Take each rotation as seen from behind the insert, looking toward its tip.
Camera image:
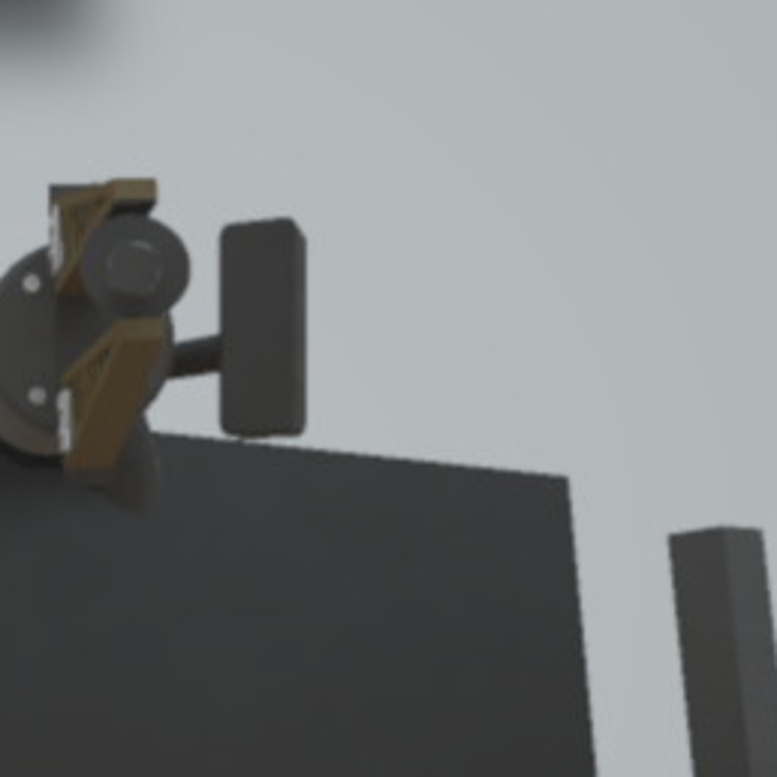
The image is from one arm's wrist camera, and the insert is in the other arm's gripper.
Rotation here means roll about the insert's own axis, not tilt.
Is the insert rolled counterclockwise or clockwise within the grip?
Counterclockwise
